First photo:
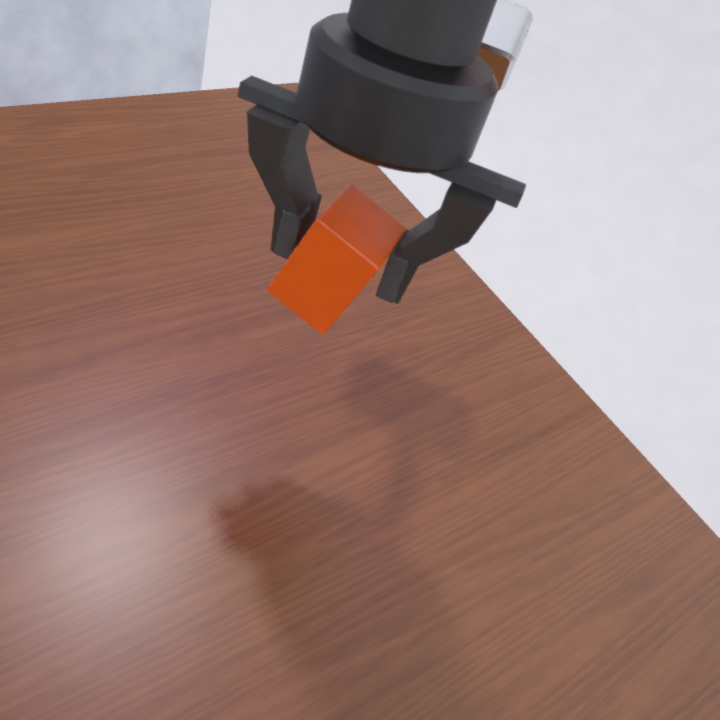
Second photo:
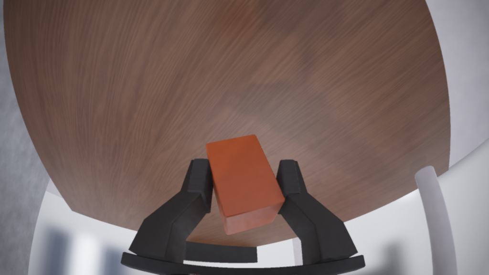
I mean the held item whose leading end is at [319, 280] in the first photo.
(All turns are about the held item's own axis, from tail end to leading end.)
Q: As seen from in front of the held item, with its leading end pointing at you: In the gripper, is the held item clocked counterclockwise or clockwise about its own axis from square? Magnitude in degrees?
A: clockwise, 17.9°
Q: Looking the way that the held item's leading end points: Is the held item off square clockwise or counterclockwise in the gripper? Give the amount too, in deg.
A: counterclockwise, 17.9°
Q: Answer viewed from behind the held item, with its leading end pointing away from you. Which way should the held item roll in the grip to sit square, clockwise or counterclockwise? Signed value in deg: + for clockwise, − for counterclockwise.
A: +17.9
